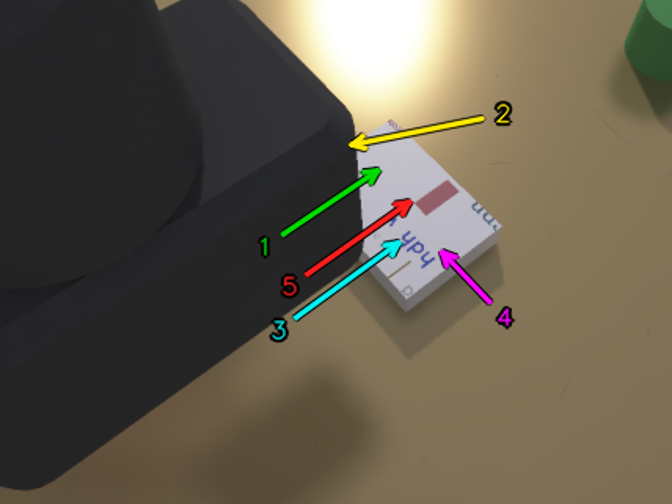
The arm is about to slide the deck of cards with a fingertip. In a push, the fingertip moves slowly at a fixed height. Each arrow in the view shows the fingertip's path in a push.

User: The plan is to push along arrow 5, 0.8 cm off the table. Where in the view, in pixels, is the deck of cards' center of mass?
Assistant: (398, 210)

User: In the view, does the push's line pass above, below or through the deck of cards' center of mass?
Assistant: Through it

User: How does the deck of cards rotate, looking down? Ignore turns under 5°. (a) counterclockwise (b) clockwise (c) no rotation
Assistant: c
